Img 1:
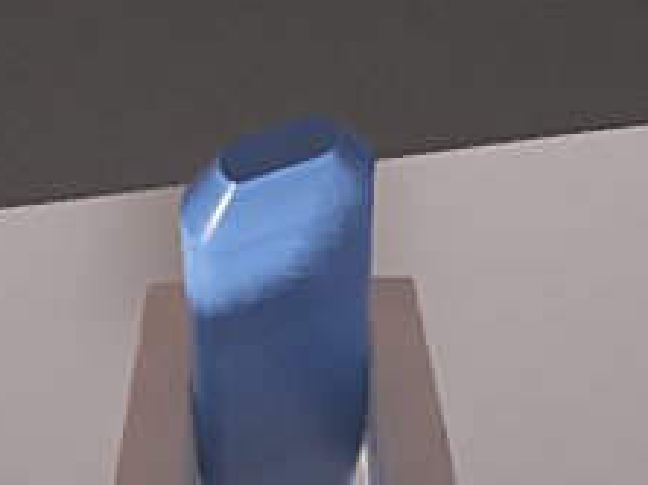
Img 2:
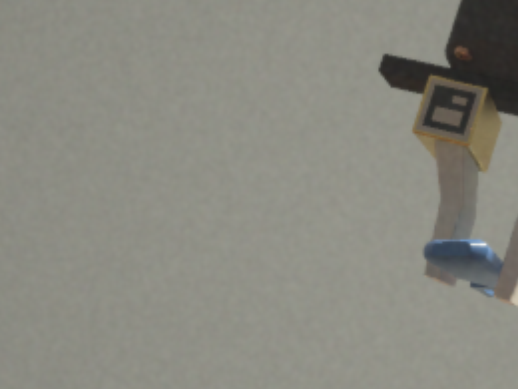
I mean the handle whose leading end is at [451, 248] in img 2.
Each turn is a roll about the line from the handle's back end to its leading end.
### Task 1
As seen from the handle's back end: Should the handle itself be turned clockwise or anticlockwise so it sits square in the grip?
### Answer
anticlockwise
